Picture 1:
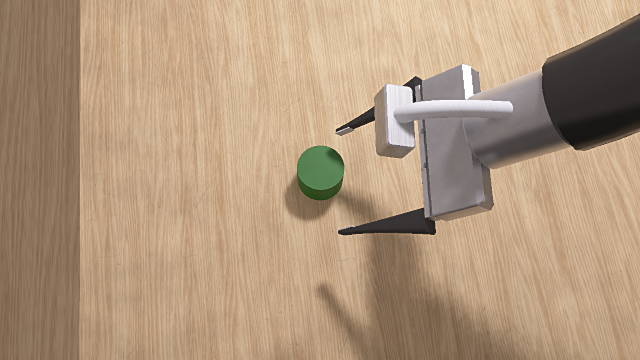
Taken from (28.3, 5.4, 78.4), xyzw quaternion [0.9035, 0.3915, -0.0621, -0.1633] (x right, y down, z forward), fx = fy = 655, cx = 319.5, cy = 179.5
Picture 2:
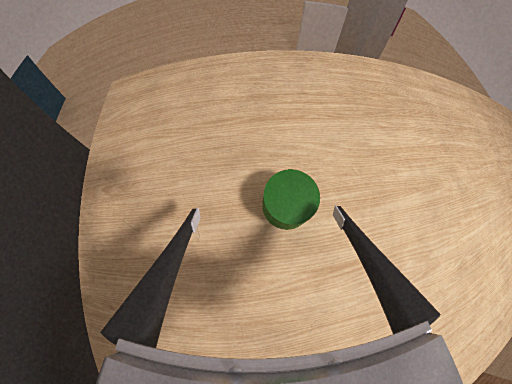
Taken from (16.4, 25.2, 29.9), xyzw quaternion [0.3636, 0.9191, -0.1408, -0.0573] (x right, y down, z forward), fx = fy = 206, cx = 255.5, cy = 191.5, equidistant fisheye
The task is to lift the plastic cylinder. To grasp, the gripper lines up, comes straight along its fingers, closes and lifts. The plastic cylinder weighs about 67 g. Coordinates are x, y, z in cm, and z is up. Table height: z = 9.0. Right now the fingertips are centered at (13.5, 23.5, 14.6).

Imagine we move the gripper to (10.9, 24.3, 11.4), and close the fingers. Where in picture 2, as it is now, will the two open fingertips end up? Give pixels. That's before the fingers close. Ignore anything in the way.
(234, 206) and (342, 204)

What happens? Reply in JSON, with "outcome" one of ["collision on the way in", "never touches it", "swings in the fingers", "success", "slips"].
{"outcome": "success"}
